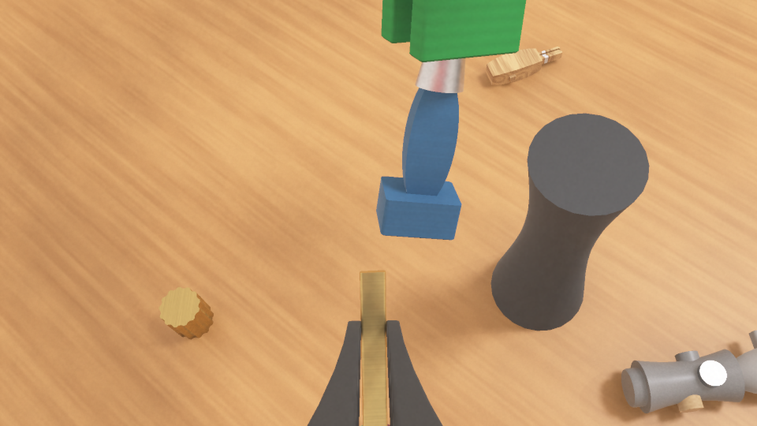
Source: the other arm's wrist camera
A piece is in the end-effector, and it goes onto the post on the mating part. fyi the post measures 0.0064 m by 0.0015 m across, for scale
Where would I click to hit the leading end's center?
x=414, y=225
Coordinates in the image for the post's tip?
x=372, y=271
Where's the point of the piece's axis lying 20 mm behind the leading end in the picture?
x=428, y=148
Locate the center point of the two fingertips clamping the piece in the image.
x=448, y=44
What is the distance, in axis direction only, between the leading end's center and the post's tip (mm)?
11.1
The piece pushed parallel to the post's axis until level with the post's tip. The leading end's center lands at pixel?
x=414, y=269
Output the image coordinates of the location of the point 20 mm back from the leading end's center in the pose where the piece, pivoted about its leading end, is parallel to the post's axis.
x=414, y=142
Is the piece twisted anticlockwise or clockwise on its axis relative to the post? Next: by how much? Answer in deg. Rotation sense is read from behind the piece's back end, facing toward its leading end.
1° anticlockwise
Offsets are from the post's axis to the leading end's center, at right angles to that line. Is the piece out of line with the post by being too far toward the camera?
No
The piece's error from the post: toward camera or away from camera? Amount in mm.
Away from camera, 1.8 mm.
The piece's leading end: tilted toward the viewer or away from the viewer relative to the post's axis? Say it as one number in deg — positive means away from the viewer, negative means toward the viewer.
15
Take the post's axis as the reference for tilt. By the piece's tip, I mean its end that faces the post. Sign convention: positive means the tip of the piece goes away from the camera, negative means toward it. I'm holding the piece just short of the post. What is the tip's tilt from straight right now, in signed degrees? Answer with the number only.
15
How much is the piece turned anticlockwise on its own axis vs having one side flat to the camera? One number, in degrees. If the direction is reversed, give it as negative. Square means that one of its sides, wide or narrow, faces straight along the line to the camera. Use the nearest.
13
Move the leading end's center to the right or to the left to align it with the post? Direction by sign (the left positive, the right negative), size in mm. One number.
10.1
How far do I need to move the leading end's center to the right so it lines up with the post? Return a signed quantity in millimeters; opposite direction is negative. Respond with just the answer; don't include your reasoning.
-10.1
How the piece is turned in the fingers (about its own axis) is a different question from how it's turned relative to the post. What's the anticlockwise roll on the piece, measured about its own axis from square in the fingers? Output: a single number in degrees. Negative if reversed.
-19
